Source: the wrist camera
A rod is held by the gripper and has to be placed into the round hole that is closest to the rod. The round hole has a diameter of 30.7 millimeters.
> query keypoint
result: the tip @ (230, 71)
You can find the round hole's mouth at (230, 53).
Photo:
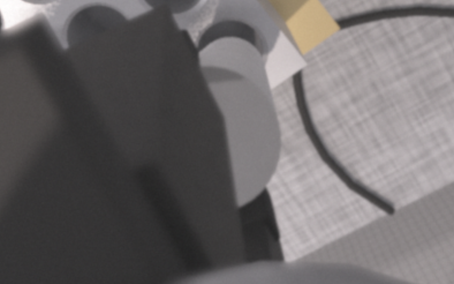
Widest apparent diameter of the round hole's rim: 67 px
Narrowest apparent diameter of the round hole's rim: 62 px
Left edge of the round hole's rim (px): (197, 59)
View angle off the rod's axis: 6.3 deg
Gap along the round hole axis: 18.4 mm
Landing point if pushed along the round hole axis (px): (227, 54)
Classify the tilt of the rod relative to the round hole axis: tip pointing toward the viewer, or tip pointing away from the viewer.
Away
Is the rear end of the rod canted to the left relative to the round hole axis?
Yes
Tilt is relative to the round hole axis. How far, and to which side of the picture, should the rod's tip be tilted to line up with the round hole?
3.0° to the left
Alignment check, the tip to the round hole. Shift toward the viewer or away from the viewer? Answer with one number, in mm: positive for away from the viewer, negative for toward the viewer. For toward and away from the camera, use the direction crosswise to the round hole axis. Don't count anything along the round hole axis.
-0.4
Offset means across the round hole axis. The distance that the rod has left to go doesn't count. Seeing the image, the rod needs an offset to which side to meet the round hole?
The right
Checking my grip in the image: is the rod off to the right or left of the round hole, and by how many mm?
Left, 1.5 mm
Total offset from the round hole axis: 1.6 mm
